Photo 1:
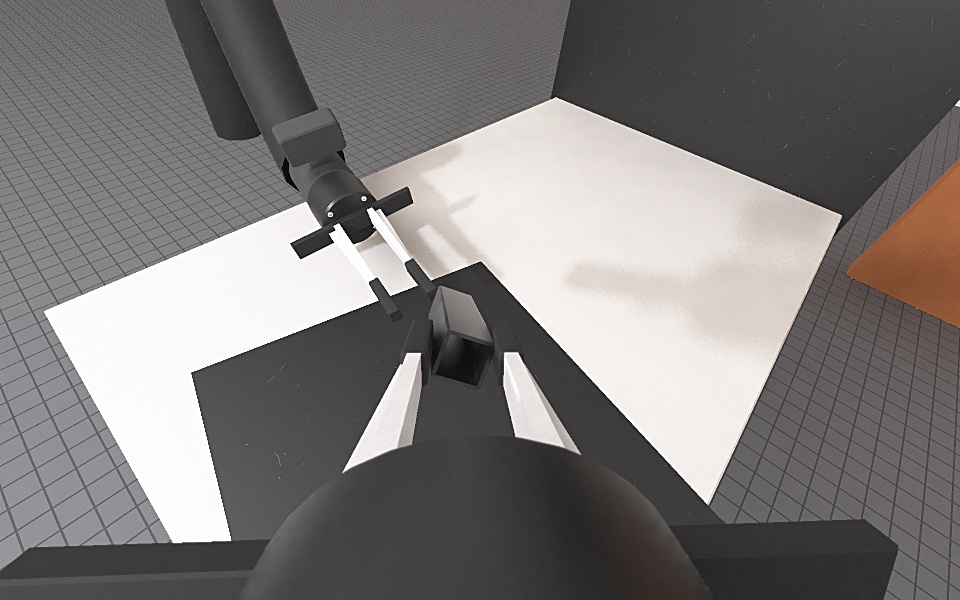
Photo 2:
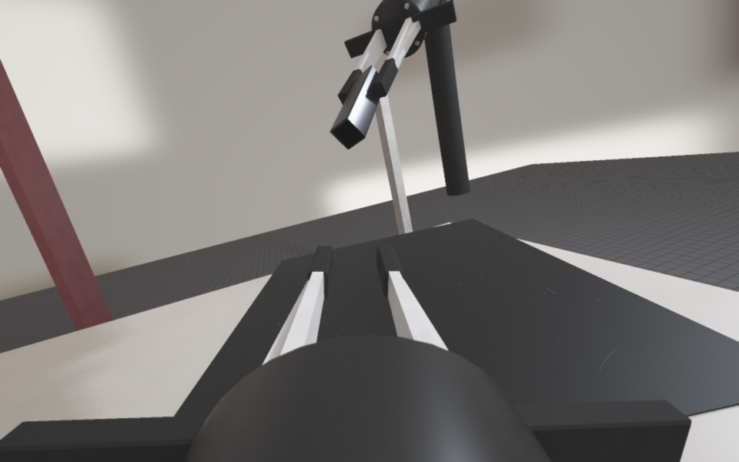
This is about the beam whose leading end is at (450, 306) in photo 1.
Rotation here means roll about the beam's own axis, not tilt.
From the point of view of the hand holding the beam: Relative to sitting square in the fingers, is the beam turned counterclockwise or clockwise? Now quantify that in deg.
20 degrees clockwise
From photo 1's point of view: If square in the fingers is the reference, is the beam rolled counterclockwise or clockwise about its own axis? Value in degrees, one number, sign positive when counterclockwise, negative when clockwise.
-20
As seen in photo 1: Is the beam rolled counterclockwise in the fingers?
No
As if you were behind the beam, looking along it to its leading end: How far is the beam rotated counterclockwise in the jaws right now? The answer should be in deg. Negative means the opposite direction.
-20
